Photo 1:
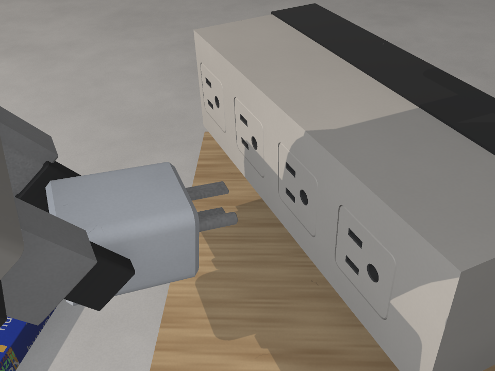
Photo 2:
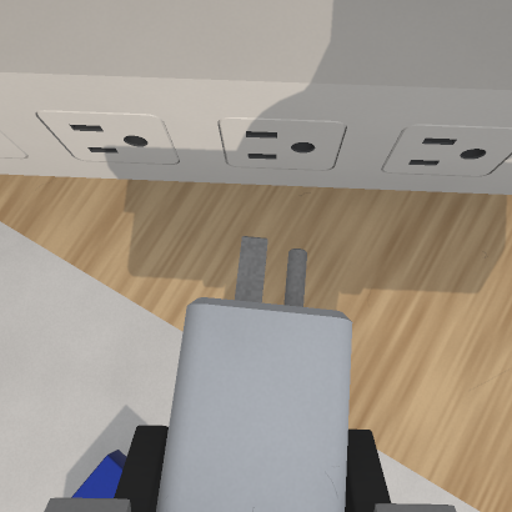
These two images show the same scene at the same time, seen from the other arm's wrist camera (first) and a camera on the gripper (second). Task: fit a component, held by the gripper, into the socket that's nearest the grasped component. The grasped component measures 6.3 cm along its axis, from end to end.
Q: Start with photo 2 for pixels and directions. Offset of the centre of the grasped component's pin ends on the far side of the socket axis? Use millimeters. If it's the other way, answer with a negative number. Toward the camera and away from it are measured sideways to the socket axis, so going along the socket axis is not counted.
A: -1

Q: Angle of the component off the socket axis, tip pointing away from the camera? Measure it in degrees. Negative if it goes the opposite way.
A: 6

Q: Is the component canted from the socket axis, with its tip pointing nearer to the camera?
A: No

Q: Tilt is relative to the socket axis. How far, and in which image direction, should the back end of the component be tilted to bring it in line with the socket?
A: 3° to the right
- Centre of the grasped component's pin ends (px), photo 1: [230, 208]
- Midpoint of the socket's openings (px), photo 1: [296, 189]
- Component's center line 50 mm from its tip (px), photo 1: [95, 235]
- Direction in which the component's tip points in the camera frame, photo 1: [0.93, -0.17, 0.33]
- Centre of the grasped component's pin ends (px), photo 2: [275, 248]
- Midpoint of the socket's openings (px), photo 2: [281, 146]
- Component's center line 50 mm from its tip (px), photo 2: [254, 459]
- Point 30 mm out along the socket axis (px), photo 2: [276, 255]
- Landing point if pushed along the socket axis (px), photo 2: [279, 145]
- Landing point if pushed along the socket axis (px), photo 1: [296, 187]
